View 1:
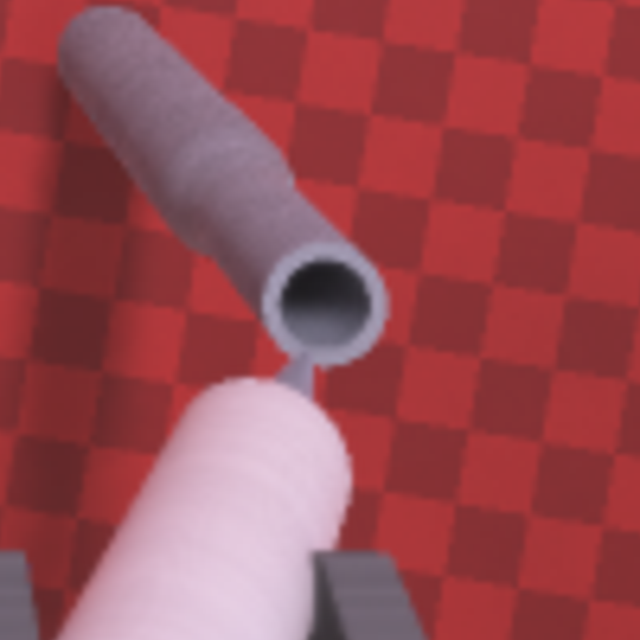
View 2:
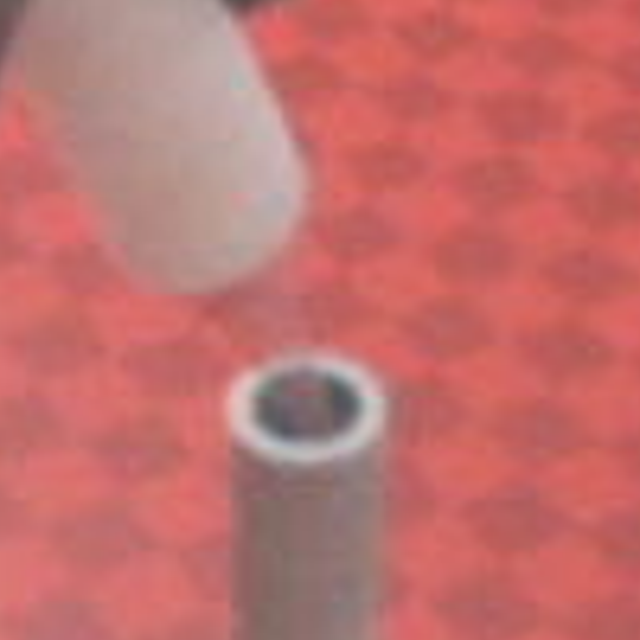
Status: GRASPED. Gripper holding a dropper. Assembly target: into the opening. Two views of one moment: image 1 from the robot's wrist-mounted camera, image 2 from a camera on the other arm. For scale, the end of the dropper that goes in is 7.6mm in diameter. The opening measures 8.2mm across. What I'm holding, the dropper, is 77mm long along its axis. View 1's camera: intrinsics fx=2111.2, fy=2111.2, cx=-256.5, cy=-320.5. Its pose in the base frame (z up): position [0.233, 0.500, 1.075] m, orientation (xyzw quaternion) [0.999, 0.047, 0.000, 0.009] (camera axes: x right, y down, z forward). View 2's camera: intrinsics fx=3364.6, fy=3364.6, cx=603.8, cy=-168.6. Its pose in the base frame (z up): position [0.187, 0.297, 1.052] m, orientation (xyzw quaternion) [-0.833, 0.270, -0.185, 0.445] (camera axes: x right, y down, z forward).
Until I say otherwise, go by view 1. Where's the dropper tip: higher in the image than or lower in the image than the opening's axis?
Lower

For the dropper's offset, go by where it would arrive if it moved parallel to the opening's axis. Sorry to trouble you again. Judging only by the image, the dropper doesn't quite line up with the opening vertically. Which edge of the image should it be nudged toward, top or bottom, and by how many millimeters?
Top, 4.4 mm

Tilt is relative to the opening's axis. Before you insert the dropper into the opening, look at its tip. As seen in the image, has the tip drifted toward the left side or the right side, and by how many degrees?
The right side, 22 degrees

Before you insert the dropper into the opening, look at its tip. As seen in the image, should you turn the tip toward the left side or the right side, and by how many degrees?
The left side, 22 degrees

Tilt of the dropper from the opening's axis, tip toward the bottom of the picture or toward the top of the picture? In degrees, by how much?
Down, 1°

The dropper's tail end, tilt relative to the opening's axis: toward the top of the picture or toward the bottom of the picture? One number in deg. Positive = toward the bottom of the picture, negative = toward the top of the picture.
-1
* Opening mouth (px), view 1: (325, 304)
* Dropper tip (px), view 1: (305, 358)
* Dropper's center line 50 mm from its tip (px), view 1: (210, 583)
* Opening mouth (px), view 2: (306, 406)
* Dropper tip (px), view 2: (323, 438)
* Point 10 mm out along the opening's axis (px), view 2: (309, 298)
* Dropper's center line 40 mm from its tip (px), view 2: (143, 89)
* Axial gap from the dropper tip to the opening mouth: 0.13 cm
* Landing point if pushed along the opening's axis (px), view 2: (323, 452)
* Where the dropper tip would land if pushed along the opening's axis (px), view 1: (301, 353)
